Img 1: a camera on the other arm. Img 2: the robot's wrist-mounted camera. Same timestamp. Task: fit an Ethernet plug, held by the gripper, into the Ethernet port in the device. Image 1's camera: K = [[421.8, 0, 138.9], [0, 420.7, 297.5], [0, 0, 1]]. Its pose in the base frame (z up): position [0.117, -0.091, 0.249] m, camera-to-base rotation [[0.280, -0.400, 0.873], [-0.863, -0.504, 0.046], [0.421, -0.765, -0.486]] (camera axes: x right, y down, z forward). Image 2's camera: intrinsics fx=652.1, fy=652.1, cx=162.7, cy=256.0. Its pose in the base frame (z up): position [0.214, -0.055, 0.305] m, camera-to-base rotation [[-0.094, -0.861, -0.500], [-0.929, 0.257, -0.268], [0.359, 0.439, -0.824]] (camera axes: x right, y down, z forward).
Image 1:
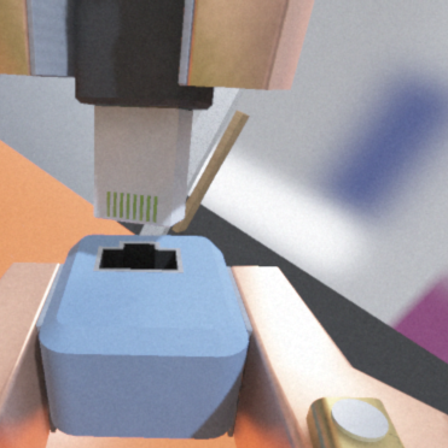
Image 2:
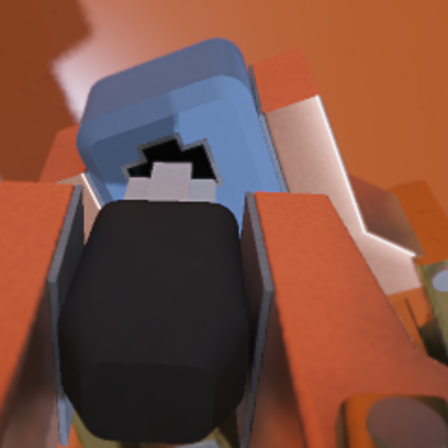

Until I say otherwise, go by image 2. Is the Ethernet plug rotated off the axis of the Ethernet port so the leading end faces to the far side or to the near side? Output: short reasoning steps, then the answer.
If it were straight, the Ethernet plug would be seen about 33° from end-on
It's seen about 23° from end-on
Its rear end leans 33 - 23 = 10° to the near side, so its leading end points to the far side
Answer: Far side
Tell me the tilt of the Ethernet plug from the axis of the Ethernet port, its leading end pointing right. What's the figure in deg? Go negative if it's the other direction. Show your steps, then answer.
Leading end at (172, 200)
30 mm back along its center line: (157, 317)
If it were straight, that would be at (168, 360)
The difference has a component of 11.7 px left
At about 9.98 px/mm, that's 11.7 / 9.98 = 1.2 mm
Its rear end leans asin(1.2 / 30) = 2° that way, so its leading end points right
Answer: 2
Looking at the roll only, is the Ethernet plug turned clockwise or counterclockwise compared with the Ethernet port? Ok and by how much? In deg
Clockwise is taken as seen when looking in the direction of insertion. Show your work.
Across its leading end, its midline runs from (130, 199) to (214, 201)
Matched to the Ethernet port, that would run from (133, 212) to (212, 187)
So it's rolled about 21° clockwise
Answer: 21° clockwise
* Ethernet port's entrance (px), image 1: (138, 259)
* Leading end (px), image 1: (139, 218)
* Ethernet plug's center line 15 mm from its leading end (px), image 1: (144, 106)
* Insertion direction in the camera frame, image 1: [-0.01, 0.84, 0.54]
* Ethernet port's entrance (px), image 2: (172, 175)
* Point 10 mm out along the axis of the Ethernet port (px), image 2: (171, 214)
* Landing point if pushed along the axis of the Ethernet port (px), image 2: (172, 175)
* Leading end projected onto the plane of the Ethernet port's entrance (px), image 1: (139, 259)
